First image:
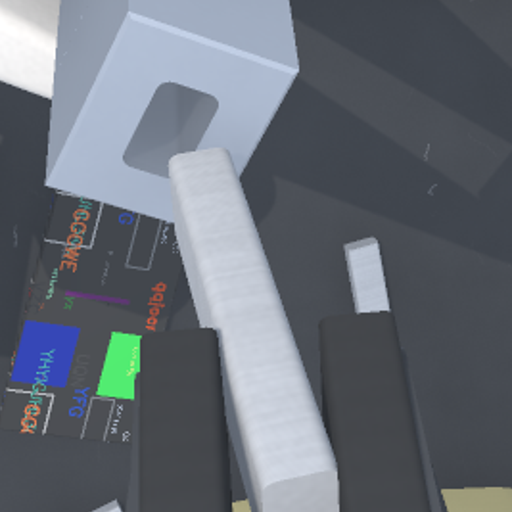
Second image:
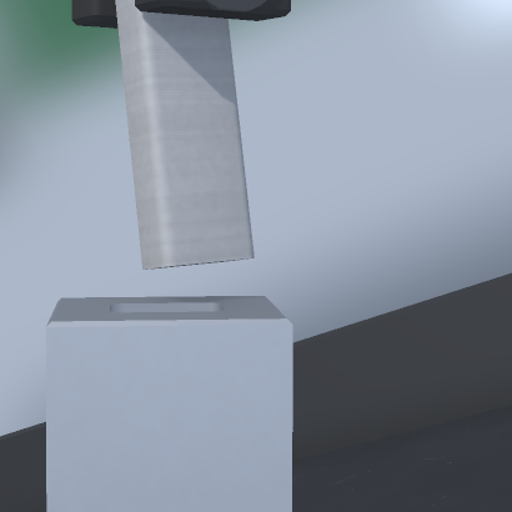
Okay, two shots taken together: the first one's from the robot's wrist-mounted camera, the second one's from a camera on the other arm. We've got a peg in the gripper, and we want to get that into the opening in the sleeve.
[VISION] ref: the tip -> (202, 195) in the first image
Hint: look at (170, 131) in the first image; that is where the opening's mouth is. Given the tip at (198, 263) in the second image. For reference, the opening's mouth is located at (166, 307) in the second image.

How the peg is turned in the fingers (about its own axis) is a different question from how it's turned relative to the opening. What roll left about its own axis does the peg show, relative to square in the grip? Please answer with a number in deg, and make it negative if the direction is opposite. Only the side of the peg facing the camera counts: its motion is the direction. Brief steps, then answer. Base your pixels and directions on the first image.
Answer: Across its tip, its midline runs from (171, 200) to (233, 189)
Square in the fingers, that would run from (171, 200) to (233, 189)
So it's rolled about 0°
Answer: 0
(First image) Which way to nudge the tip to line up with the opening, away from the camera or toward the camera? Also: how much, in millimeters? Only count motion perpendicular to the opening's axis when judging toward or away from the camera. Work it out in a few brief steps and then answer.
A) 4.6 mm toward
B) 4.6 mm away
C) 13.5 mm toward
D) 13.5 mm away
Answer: The first image: tip at (202, 195), opening at (170, 131)
The second image: tip at (198, 263), opening at (166, 307)
Let g be the gap along the axis, d the offset away from the first image's camera, and s the offset to the right in the first image
s ≈ 2.6 mm
In the first image it looks 5.7 mm out along the axis: 0.6 g + 0.8 d - 0.01 s = 5.7
In the second image it looks 4.0 mm out along the axis: 0.99 g + 0.06 d + 0.12 s = 4.0
Solving: g = 3.4 mm, d = 4.6 mm
Answer: A
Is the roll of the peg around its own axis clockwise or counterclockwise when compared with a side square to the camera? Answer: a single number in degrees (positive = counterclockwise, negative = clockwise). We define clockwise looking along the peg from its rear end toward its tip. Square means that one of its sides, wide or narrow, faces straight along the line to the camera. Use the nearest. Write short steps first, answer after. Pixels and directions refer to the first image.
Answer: Across its tip, its midline runs from (171, 200) to (233, 189)
Square to the camera, that would run from (172, 204) to (232, 185)
So it's rolled about 9° clockwise
Answer: -9
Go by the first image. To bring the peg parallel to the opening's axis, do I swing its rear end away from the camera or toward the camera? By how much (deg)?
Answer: Away, 2 deg
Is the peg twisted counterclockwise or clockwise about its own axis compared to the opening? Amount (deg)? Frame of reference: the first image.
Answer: Counterclockwise, 27 deg
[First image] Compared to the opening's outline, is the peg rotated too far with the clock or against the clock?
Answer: against
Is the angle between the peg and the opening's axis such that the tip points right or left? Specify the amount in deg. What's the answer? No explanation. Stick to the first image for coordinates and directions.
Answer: Left, 9 deg
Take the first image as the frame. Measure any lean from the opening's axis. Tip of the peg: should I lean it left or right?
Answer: Right.
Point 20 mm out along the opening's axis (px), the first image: (174, 286)
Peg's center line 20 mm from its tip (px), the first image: (249, 346)
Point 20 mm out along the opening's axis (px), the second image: (166, 79)
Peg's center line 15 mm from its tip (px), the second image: (181, 103)
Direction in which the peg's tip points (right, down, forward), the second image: [0.11, 0.99, -0.09]
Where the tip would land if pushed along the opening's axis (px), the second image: (198, 300)
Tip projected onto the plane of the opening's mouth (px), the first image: (201, 171)
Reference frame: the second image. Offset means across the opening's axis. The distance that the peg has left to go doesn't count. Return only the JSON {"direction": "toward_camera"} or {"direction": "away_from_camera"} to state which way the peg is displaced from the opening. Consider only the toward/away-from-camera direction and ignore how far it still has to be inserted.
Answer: {"direction": "away_from_camera"}
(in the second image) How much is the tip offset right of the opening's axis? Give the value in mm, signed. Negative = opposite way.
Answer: +2.9
